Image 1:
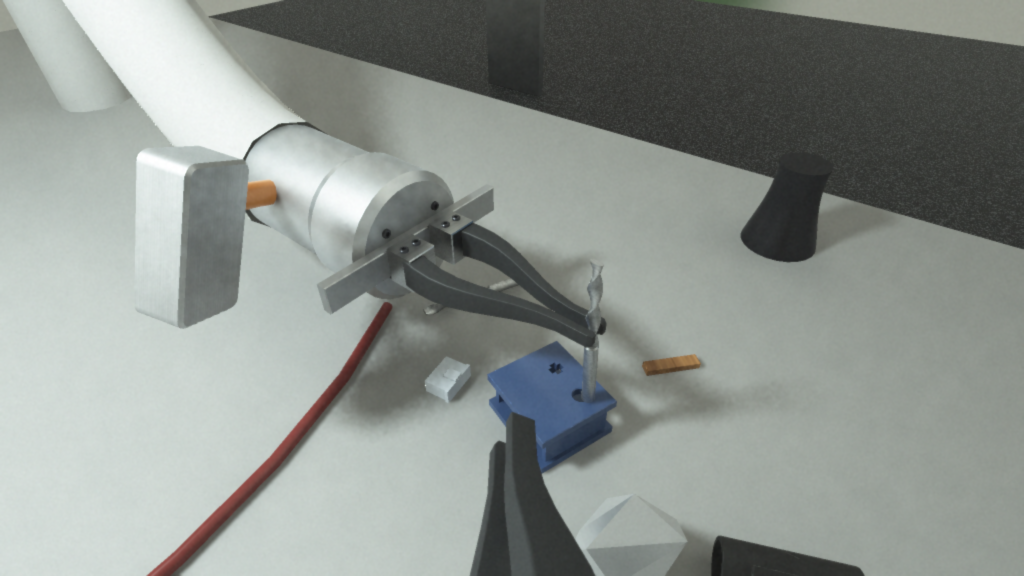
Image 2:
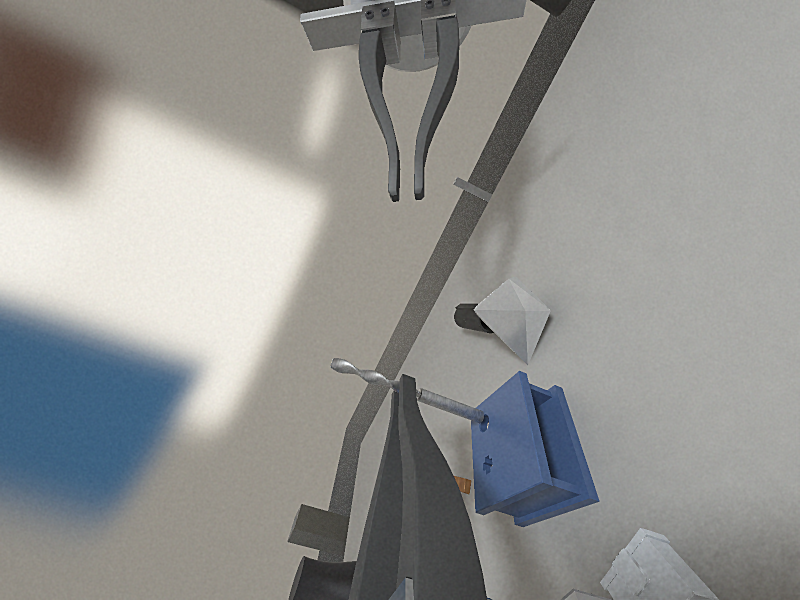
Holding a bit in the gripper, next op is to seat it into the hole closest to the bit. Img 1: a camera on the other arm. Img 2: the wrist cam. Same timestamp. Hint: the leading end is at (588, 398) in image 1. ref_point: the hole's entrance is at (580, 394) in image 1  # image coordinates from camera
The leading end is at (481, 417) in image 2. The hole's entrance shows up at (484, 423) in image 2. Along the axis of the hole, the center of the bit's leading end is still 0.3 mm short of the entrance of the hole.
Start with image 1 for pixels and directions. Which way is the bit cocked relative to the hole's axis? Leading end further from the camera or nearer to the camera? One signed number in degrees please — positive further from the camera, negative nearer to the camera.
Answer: 0
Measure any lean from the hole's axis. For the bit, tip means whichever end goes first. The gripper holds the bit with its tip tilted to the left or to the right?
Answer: The tip is tilted to the right.
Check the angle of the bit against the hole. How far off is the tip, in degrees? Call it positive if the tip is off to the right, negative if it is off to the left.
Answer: +2°
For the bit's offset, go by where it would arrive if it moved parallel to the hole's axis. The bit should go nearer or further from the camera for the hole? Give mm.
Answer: Further, 2 mm.
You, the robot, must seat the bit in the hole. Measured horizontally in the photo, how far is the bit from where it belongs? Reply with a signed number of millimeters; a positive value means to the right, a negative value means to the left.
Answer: +4 mm
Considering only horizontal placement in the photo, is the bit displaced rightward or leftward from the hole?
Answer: It's displaced rightward.
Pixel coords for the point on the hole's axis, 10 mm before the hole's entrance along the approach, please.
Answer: (582, 381)
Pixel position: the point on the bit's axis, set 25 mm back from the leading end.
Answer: (590, 363)
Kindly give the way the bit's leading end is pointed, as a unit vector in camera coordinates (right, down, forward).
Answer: [0.05, 0.77, 0.64]
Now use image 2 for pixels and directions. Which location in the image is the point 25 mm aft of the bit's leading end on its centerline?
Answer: (440, 402)
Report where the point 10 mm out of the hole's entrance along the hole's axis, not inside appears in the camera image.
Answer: (467, 416)
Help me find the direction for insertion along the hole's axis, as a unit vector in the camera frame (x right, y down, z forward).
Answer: [0.91, 0.38, 0.16]
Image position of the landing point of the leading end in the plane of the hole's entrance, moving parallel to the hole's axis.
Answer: (481, 417)
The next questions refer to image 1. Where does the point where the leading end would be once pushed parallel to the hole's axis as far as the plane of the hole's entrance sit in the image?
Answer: (588, 398)
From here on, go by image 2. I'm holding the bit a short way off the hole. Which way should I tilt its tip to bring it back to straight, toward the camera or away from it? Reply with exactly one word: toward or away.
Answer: toward
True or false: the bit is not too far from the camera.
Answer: False
